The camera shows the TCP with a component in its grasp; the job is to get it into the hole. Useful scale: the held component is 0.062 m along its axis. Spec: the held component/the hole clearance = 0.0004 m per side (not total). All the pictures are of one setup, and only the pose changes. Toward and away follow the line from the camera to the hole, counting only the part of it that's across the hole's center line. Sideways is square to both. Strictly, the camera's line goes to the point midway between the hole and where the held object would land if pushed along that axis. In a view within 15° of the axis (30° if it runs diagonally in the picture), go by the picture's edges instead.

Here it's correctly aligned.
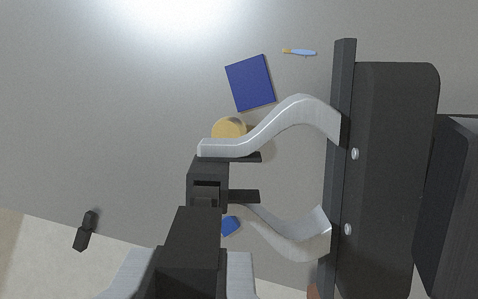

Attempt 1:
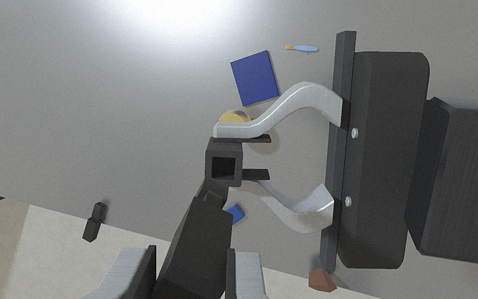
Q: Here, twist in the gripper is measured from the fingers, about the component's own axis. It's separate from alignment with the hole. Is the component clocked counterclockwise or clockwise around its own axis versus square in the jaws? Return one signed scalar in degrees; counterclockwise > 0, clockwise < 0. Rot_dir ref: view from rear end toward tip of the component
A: -24
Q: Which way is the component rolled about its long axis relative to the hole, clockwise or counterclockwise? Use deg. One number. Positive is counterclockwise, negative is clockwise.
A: -24
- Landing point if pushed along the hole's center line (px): [215, 171]

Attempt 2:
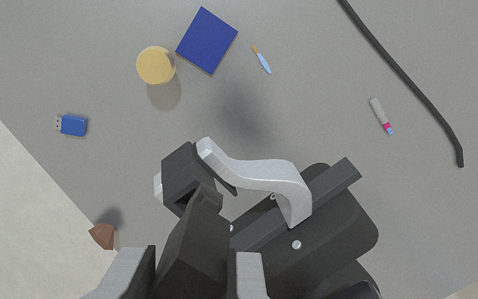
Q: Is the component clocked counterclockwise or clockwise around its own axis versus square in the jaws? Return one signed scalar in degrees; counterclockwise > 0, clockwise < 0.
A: -32
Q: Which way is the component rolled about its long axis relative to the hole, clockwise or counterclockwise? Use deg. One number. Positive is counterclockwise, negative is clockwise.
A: 19
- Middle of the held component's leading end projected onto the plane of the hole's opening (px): [205, 193]

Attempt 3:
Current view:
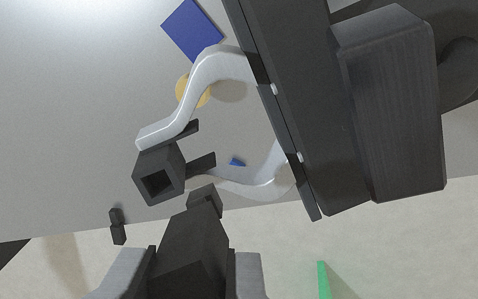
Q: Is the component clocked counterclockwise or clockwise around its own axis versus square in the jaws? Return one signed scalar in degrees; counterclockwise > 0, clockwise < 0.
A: 26
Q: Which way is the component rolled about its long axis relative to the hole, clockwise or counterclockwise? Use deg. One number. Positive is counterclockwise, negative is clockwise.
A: 2
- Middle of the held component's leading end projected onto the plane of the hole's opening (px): [205, 182]

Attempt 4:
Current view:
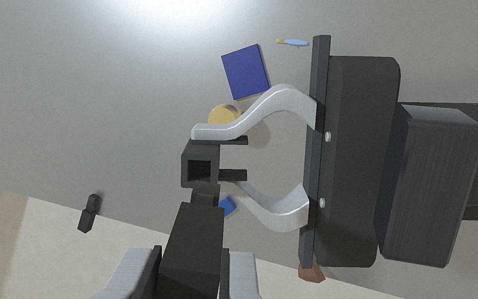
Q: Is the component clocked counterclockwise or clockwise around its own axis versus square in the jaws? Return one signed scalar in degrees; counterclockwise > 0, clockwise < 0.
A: -6
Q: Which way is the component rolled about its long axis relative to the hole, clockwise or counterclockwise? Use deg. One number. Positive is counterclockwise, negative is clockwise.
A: -6
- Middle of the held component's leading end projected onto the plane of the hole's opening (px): [210, 170]

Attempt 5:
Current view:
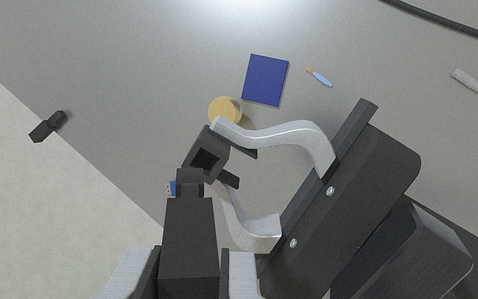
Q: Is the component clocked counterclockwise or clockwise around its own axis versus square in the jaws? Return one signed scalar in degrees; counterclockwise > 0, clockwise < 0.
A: 0
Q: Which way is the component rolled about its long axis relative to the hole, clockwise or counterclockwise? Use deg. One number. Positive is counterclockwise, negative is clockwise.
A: 29
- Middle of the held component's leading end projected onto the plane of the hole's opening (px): [199, 156]

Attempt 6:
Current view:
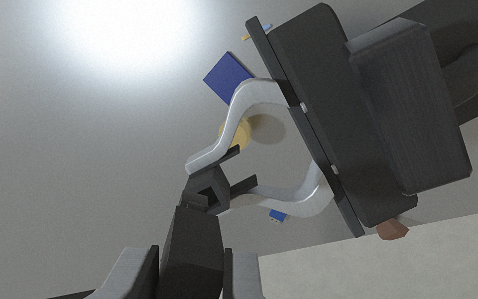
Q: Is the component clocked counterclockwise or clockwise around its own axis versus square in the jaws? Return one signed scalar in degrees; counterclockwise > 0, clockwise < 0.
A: -15
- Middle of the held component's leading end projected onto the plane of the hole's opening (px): [197, 183]

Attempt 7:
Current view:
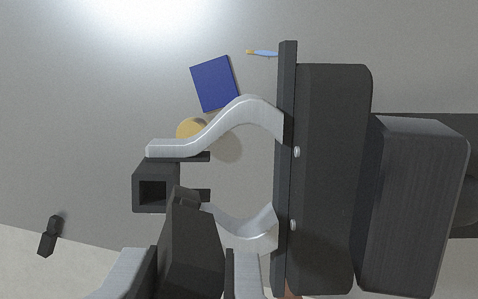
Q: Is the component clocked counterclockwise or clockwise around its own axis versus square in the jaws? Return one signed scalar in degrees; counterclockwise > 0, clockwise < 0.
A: -18
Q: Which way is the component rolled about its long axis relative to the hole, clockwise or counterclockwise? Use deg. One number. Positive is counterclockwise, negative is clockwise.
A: -18
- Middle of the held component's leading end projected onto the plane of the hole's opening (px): [183, 192]
